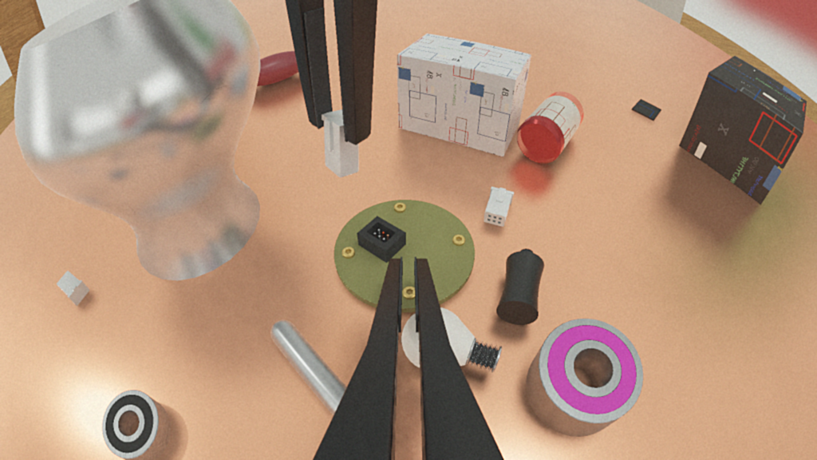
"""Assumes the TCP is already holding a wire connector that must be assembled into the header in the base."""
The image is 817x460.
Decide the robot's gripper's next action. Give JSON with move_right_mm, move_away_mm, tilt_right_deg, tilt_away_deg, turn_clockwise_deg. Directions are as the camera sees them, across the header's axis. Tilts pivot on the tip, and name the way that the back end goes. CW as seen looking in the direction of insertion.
{"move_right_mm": 14.0, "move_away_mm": 12.5, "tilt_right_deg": -6, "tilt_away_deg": -8, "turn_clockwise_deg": -14}

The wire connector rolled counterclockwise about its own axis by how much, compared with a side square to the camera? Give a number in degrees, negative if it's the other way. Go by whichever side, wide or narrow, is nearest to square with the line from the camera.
30

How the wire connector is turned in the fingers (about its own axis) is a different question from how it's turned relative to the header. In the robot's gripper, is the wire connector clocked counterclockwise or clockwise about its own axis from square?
clockwise

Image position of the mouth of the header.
(381, 232)

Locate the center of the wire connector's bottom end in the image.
(341, 168)

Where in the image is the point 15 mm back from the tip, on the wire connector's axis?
(341, 133)

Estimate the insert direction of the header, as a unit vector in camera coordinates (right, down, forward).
[0.00, 0.68, 0.73]

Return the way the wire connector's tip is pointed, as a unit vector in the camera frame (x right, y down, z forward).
[-0.07, 0.79, 0.61]

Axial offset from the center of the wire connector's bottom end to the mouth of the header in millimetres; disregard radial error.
51.9 mm

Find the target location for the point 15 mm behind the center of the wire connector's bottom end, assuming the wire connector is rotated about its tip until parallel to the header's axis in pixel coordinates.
(337, 136)

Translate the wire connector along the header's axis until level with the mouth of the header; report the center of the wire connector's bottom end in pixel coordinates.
(355, 254)

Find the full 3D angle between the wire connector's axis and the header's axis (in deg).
10
